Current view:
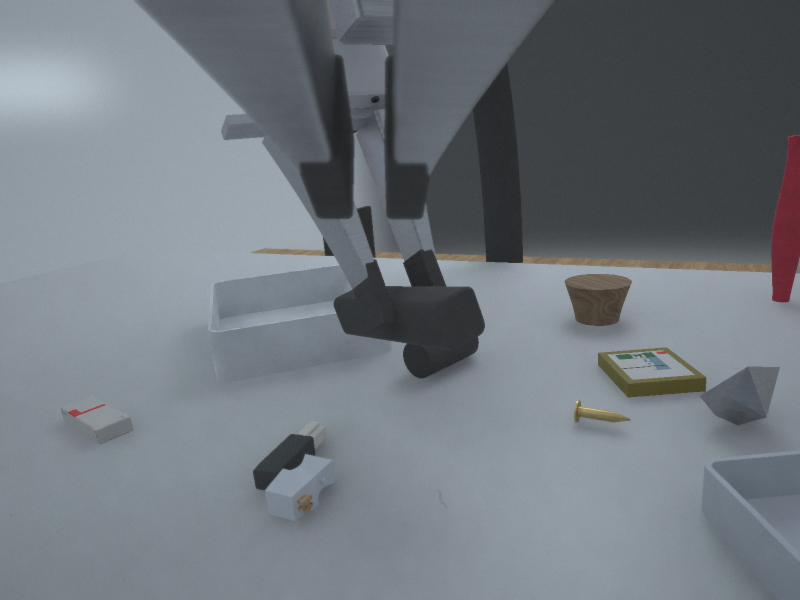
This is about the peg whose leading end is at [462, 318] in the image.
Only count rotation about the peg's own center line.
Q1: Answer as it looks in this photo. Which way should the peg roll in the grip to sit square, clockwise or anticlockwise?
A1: Clockwise
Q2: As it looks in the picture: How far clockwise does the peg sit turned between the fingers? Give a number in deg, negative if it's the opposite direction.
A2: -12
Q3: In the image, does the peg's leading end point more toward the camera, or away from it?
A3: Toward
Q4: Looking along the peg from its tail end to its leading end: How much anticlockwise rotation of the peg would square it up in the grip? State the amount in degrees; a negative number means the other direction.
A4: 12
